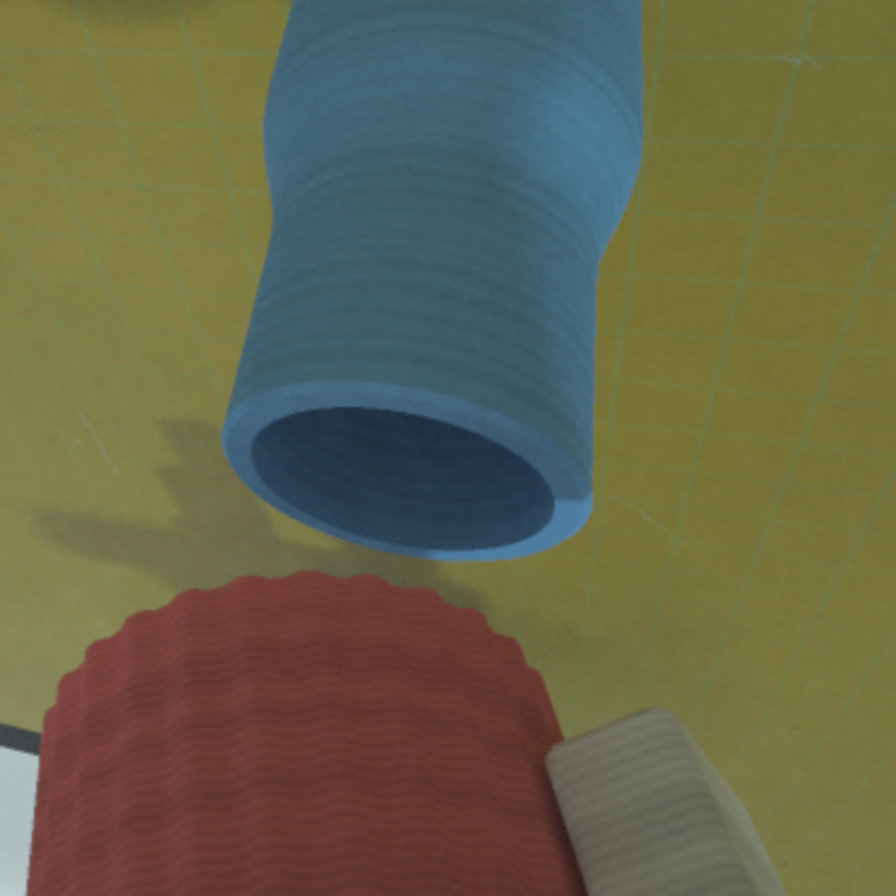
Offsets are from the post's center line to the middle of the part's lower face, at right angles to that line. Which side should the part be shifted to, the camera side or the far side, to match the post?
The camera side, 3 mm.
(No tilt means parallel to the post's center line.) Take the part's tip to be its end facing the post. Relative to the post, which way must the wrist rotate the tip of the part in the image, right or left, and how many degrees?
Right, 16 degrees
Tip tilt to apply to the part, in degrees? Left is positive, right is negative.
-16°
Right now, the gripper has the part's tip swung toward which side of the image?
Left
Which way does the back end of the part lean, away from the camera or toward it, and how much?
Toward the camera, 22 degrees.
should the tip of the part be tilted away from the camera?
no
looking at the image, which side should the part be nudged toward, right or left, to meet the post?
right
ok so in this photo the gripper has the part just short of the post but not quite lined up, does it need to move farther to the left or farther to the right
farther to the right
